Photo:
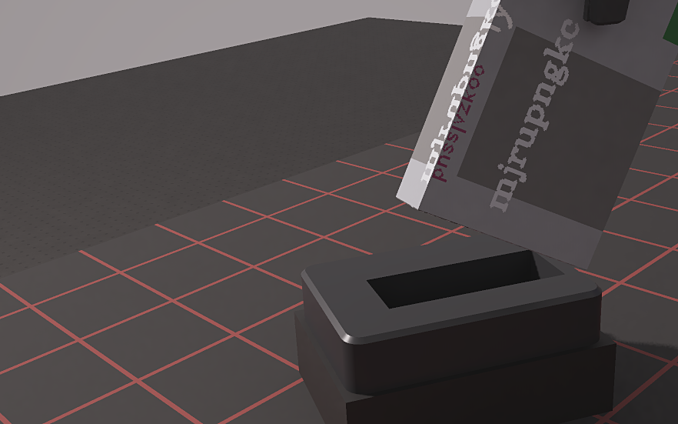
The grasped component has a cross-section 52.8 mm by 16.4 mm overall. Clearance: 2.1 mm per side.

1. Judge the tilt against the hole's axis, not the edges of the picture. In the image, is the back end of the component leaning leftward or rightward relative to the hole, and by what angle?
Rightward, 22°

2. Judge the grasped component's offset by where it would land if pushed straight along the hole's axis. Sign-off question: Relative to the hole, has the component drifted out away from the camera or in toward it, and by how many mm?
In toward the camera, 25 mm

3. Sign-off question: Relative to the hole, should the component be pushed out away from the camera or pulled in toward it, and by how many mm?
Out away from the camera, 25 mm

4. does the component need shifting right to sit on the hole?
no

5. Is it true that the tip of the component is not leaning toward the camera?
No
